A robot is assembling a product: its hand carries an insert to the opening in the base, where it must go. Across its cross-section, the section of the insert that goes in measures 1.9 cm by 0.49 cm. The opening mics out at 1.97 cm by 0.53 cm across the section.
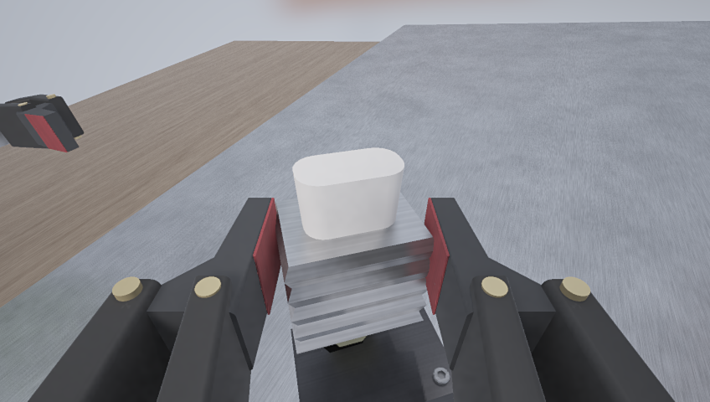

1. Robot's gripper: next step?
Swing the insert's back end 6° left, pivoting on its tip. Turn it 2° clockwise, as seen from its back end. Move the insert 2.0 mm left and 0.6 mm away from the camera. Then push it straight in.
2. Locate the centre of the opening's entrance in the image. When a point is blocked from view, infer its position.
[344, 341]
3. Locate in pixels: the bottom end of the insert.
[349, 339]
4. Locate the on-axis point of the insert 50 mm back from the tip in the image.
[349, 238]
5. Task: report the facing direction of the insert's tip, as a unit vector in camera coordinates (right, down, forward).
[0.00, 0.80, 0.60]
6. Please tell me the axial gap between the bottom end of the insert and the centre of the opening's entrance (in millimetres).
1.4 mm
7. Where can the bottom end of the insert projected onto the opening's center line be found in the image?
[344, 339]
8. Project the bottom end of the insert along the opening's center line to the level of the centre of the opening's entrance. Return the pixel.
[350, 341]
